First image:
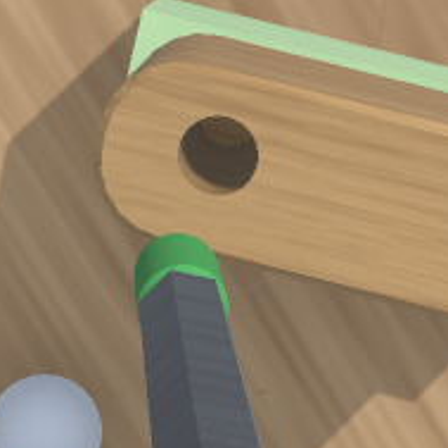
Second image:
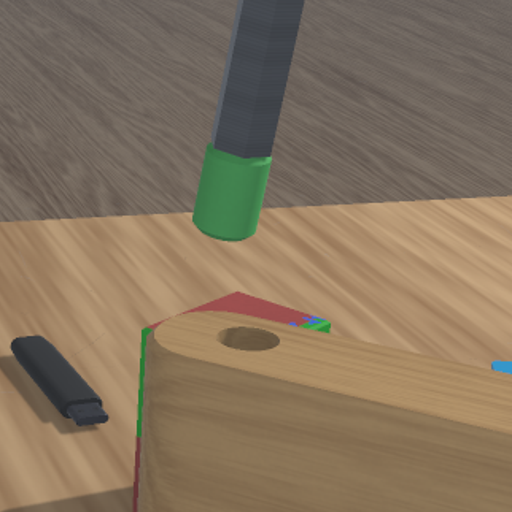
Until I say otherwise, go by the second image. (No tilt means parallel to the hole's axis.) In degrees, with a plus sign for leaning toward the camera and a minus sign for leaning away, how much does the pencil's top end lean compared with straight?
+5°

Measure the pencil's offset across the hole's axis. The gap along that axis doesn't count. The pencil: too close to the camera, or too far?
Too close

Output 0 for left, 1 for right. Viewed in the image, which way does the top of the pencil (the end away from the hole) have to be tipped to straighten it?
0

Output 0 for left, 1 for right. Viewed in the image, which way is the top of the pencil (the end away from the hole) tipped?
1

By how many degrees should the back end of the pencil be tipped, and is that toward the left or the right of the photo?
7°, toward the left.

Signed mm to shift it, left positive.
-5.0 mm

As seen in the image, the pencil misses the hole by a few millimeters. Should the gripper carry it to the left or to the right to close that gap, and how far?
To the right, 5.0 mm

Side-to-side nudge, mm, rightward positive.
5.0 mm
